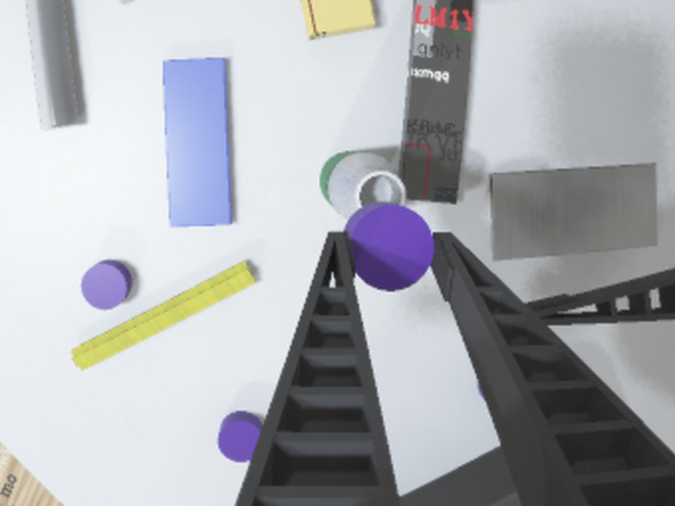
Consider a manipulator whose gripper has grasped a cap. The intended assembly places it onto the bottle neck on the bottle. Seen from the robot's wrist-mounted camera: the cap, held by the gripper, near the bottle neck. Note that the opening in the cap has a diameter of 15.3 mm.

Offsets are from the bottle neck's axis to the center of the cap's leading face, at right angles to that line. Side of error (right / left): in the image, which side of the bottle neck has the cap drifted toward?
Left
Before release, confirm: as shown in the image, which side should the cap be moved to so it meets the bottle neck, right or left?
Right
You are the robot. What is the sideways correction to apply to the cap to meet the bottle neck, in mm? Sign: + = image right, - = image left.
+5 mm
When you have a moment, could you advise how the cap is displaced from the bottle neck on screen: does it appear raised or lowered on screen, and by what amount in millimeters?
Lowered, 8 mm
